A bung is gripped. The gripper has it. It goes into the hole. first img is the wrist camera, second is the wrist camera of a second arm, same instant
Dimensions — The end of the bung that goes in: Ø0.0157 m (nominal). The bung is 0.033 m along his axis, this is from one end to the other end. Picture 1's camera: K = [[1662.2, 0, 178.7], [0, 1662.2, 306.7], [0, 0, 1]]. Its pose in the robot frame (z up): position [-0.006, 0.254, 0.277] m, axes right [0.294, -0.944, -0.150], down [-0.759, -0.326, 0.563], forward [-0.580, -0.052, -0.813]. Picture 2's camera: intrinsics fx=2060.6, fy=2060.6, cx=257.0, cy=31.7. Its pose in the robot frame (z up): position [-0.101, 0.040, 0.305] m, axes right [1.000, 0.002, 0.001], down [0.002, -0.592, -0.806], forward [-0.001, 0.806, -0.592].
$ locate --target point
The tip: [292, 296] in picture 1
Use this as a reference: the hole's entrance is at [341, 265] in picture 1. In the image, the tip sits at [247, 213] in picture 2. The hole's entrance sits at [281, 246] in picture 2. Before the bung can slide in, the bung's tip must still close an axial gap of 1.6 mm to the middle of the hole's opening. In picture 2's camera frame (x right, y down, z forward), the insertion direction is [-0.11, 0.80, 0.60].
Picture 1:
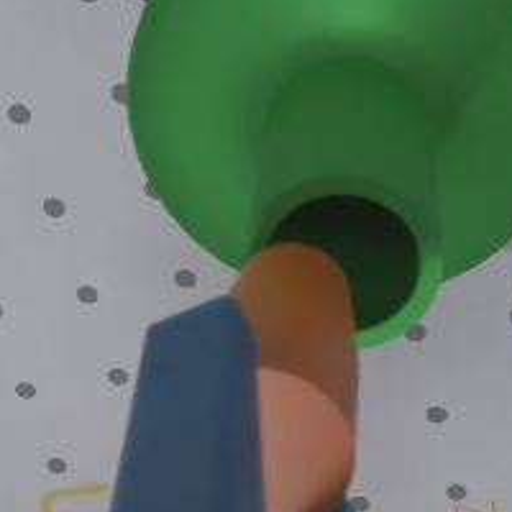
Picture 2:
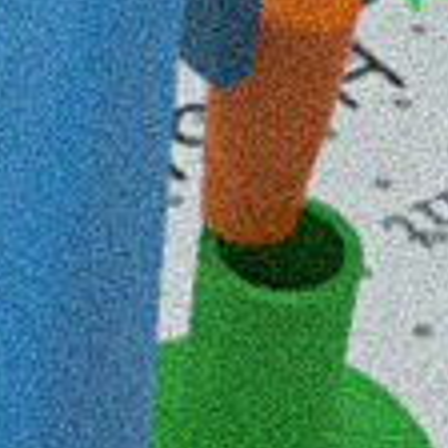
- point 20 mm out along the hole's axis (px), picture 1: [337, 364]
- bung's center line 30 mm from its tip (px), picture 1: [262, 437]
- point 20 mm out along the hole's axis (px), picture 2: [300, 122]
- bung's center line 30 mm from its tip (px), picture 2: [287, 14]
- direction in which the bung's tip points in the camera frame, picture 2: [-0.16, 0.82, 0.54]
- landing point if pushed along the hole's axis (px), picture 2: [245, 222]
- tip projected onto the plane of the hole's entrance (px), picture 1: [292, 289]

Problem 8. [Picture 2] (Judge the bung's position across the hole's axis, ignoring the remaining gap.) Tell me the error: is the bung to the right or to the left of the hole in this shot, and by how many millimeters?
To the left, 4.8 millimeters

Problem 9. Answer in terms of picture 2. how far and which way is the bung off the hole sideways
4.8 mm left

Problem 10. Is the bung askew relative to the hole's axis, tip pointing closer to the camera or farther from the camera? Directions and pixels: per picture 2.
closer

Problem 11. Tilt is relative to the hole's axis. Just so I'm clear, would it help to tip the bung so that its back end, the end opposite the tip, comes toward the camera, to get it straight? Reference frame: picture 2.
Yes

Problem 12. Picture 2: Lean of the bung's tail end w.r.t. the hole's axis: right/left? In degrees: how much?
right, 3 deg

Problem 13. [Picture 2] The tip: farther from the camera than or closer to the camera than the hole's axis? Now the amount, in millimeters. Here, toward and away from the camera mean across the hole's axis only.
farther, 3.3 mm
